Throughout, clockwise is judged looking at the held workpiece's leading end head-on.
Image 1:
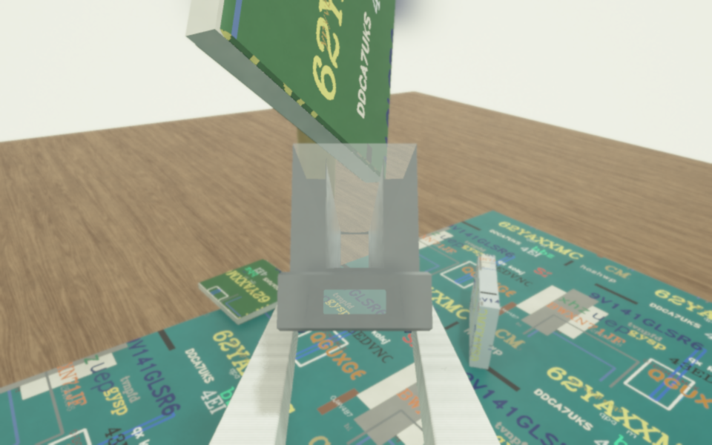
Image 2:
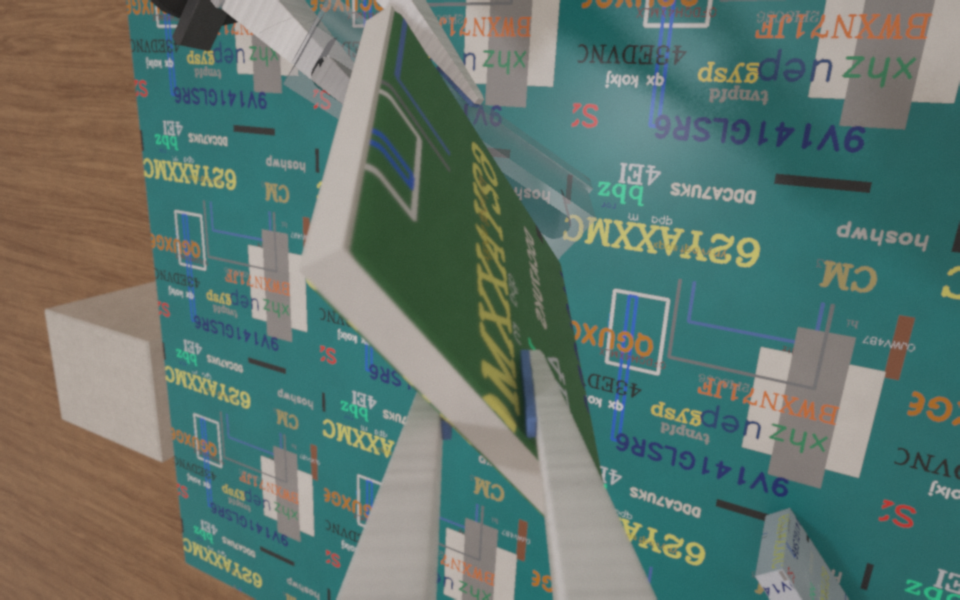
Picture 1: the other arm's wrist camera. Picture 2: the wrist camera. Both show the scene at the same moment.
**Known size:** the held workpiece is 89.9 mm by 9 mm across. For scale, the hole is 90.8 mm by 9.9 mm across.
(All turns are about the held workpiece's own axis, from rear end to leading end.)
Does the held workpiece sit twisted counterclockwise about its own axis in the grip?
No
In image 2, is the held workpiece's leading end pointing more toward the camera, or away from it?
Away
